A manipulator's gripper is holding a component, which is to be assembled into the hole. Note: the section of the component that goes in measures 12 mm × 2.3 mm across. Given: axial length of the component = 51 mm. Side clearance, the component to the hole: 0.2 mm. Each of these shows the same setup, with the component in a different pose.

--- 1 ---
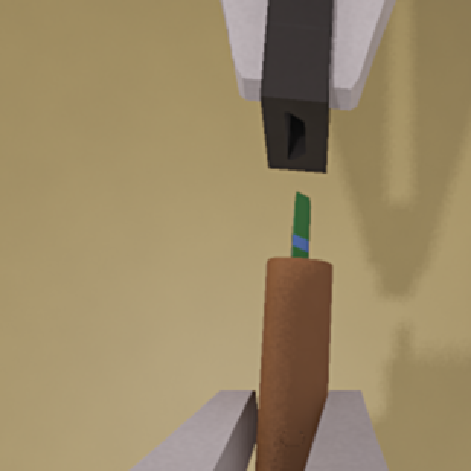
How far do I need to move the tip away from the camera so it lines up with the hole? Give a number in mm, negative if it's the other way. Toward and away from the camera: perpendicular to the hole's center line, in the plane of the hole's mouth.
1
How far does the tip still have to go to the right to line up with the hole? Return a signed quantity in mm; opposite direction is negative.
-1
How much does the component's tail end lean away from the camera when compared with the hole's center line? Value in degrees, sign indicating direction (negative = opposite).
3
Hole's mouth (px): (295, 137)
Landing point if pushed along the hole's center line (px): (306, 134)

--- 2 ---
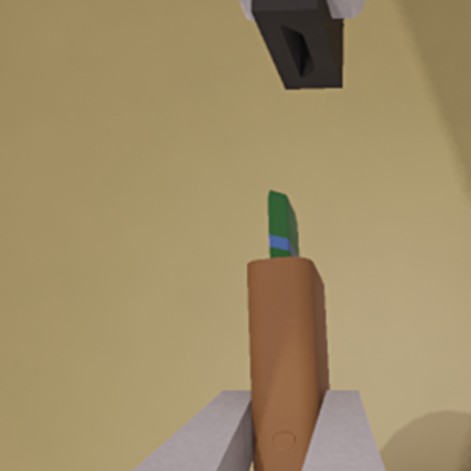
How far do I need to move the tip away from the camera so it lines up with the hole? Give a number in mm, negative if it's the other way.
-1
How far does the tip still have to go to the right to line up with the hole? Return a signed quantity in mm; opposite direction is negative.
1
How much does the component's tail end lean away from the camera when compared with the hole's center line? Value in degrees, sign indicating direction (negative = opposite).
1
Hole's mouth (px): (300, 52)
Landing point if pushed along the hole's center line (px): (289, 55)

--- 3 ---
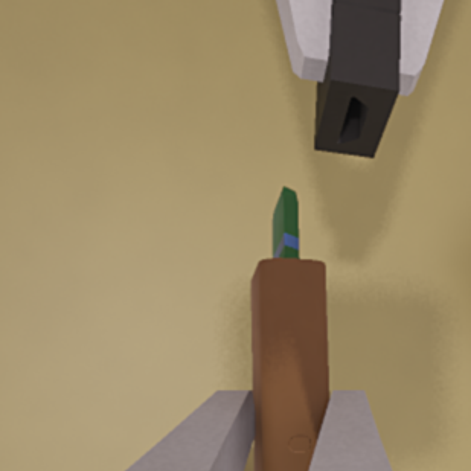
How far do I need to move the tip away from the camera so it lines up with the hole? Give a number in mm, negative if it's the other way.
-3
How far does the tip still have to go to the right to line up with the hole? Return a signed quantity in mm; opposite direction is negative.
9
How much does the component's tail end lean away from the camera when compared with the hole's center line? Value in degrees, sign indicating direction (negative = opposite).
5
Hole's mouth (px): (354, 122)
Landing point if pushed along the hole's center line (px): (289, 126)

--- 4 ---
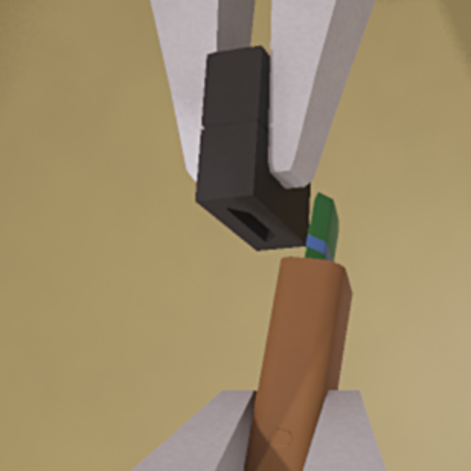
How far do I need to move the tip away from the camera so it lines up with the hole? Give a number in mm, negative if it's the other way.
11
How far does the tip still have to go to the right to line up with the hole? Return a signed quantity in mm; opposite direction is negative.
-10
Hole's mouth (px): (255, 225)
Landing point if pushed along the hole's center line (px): (330, 199)

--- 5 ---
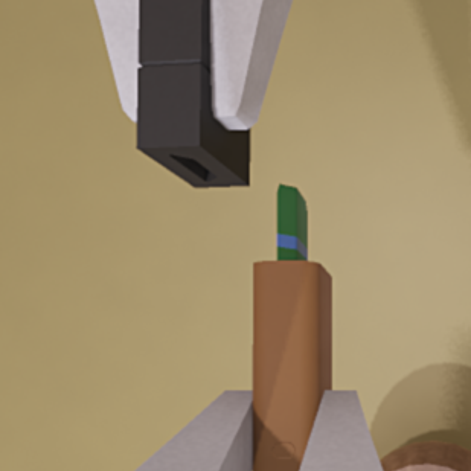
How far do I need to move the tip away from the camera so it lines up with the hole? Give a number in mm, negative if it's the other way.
14
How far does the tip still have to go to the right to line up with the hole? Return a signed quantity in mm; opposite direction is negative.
-13
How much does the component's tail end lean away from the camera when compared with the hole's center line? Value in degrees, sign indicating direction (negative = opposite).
1
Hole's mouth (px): (197, 168)
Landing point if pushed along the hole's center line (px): (294, 144)

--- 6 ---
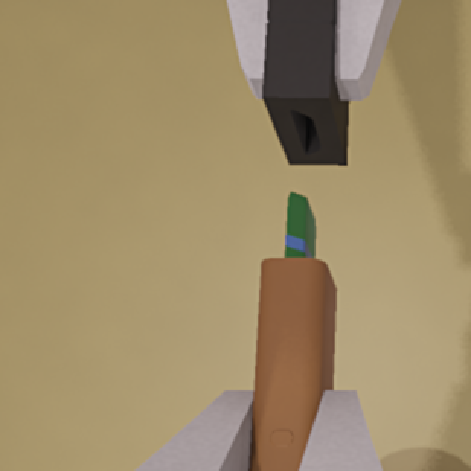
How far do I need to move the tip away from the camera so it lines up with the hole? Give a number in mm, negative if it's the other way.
0
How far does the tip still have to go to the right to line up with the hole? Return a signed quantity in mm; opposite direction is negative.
0
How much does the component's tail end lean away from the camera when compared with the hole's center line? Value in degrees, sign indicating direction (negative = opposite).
0
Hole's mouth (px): (307, 133)
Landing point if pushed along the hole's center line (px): (307, 133)

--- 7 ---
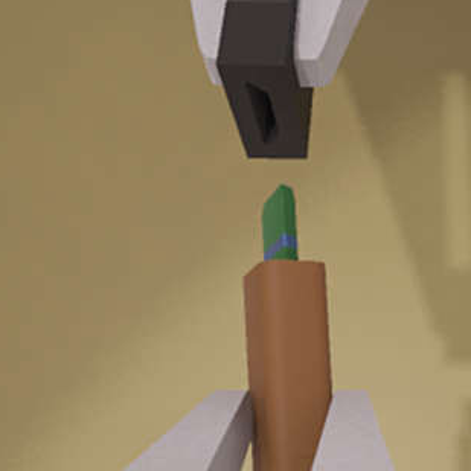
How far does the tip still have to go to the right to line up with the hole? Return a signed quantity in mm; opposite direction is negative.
-3
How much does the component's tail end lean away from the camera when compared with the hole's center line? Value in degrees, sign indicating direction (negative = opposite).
20
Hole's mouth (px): (264, 115)
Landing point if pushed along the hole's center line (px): (287, 115)

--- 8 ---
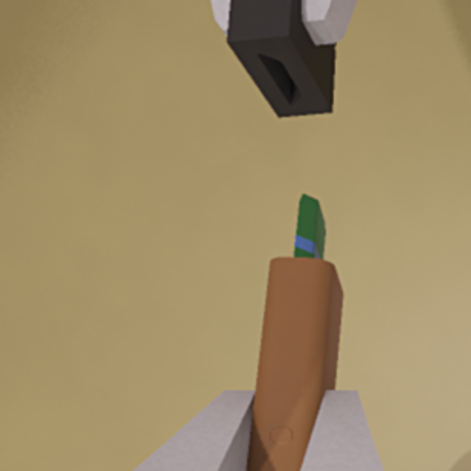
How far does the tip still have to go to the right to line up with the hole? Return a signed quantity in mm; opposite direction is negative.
-6
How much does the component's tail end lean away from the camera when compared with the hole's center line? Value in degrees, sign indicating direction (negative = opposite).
0
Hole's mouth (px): (283, 79)
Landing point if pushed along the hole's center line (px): (322, 84)
